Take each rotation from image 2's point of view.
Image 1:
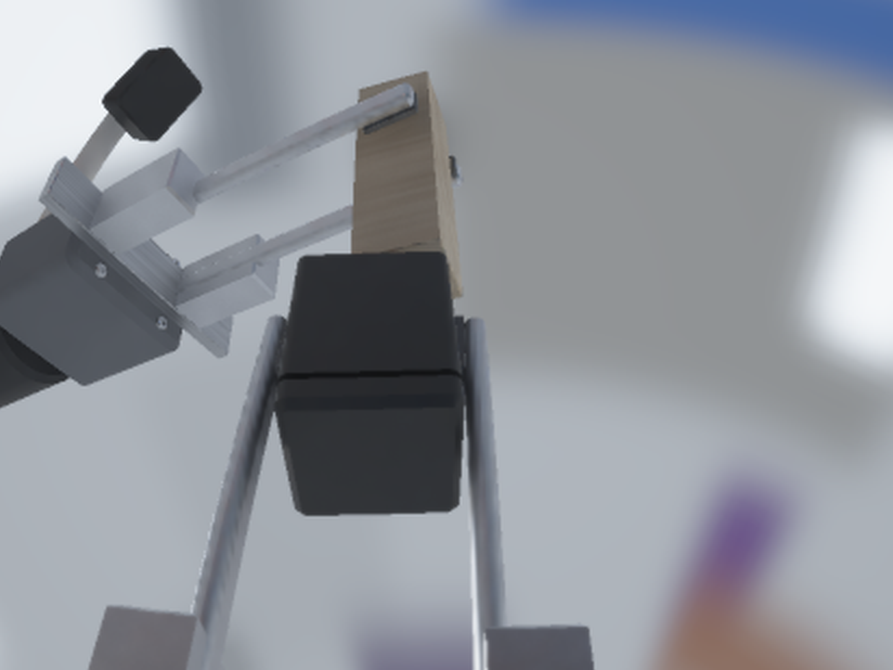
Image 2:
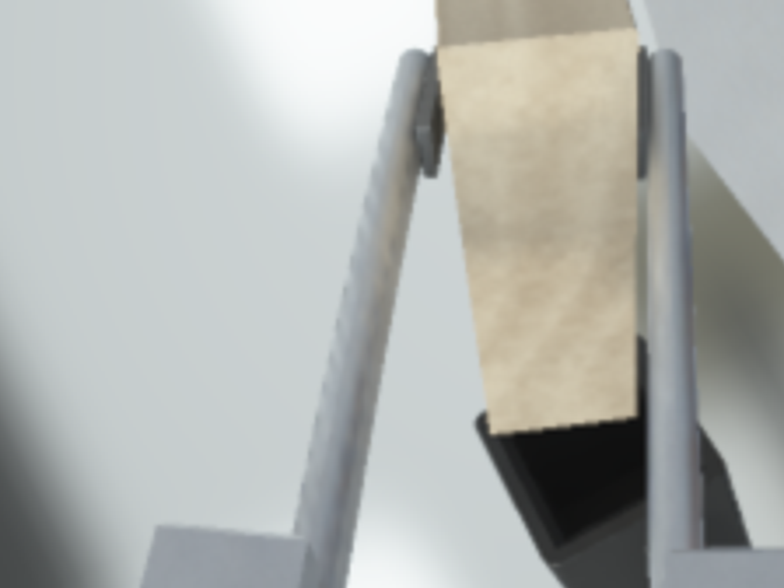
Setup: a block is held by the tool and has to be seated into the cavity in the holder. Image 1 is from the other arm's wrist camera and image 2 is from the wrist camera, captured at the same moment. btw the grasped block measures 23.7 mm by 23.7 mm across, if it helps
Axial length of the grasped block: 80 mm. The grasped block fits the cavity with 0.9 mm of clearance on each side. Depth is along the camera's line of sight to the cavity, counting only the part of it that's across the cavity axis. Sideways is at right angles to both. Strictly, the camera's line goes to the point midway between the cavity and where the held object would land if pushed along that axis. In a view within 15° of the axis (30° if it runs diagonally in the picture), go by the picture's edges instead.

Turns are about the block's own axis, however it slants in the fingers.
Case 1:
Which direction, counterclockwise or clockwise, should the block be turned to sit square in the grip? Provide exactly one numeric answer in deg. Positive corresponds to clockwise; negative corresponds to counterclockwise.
10
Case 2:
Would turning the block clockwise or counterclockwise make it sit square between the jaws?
Clockwise
